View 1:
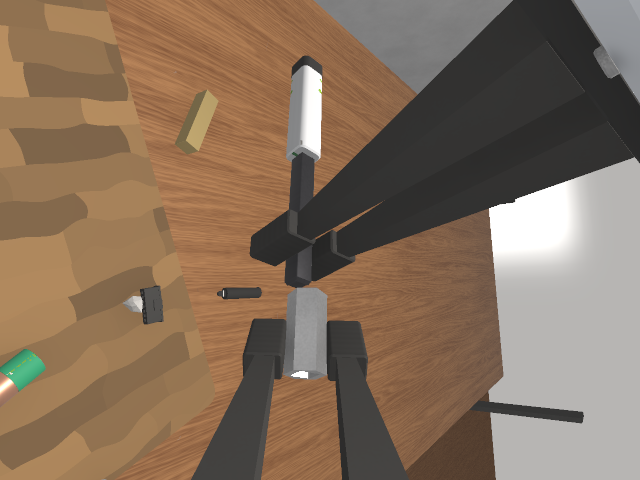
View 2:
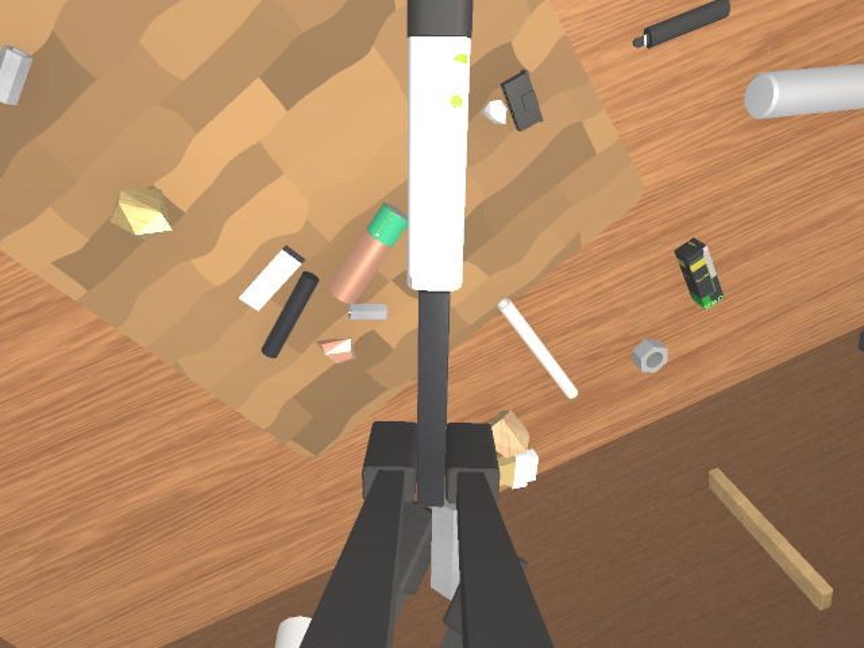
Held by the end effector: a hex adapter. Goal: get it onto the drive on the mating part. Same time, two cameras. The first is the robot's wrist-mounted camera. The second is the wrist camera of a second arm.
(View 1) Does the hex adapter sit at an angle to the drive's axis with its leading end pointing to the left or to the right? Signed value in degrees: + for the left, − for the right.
0

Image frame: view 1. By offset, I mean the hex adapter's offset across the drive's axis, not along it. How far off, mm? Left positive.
-3.3 mm

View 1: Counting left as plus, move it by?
3.3 mm

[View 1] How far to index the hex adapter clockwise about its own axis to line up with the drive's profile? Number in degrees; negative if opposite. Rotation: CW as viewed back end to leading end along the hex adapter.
11

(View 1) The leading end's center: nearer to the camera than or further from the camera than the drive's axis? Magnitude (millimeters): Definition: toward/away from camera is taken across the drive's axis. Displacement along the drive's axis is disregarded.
Further, 6.5 mm

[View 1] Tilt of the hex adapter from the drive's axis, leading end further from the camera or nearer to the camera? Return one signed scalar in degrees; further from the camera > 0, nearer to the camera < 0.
0
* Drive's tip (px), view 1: (297, 285)
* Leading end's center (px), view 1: (307, 294)
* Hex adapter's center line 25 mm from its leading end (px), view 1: (305, 371)
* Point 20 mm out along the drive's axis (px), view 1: (294, 347)
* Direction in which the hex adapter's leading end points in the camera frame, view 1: [0.02, -0.86, 0.51]
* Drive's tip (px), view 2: (430, 501)
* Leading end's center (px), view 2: (458, 494)
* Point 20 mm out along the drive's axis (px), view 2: (429, 569)
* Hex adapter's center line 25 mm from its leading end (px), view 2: (455, 577)
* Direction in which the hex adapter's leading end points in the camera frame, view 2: [0.01, -0.94, -0.34]
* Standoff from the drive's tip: 0.2 mm
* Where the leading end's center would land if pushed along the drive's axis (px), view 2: (458, 493)
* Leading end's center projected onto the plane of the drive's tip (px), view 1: (307, 293)
